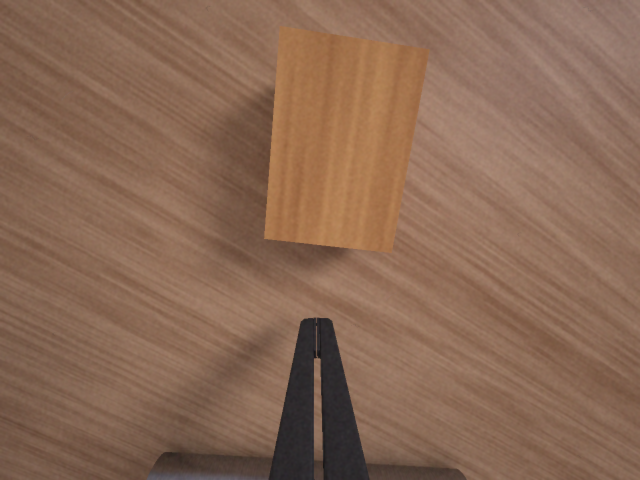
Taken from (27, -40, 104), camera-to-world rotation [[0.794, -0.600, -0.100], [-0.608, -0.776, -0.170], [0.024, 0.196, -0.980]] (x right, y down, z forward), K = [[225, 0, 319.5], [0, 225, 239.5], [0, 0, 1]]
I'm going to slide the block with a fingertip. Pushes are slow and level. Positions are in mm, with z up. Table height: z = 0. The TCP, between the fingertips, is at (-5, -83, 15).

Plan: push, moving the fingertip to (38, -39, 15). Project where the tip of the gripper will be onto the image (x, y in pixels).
(335, 176)

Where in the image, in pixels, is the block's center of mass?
(337, 157)

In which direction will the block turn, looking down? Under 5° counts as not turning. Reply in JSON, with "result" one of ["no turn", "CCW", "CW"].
{"result": "no turn"}

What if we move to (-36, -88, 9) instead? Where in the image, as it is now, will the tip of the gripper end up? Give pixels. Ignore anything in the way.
(271, 359)

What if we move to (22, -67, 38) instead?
(354, 277)
